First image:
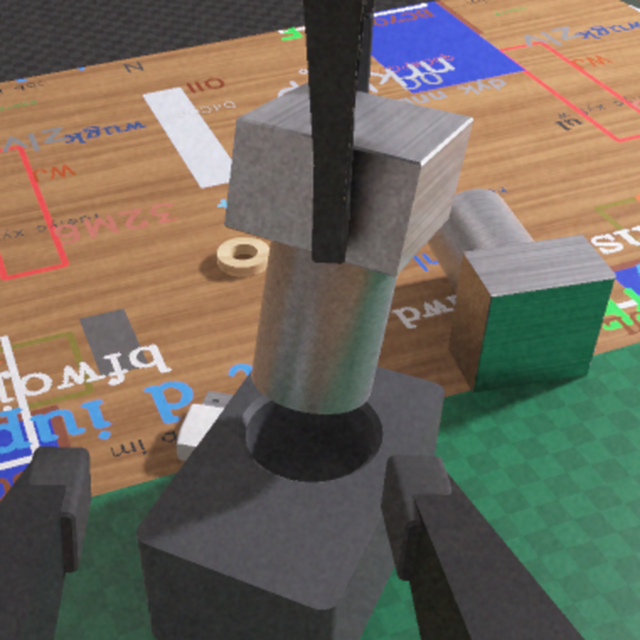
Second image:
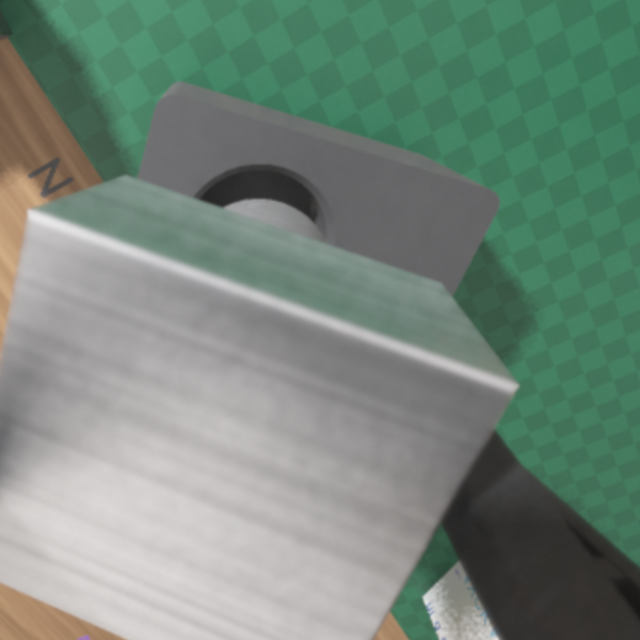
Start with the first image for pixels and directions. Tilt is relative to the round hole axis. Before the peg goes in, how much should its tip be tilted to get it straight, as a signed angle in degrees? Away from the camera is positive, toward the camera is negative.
+11°
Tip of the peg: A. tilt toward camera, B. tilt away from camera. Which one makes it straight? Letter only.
B
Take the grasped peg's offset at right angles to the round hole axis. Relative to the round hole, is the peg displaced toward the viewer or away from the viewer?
Away from the viewer
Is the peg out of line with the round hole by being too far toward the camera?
No
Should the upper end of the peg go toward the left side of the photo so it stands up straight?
Yes
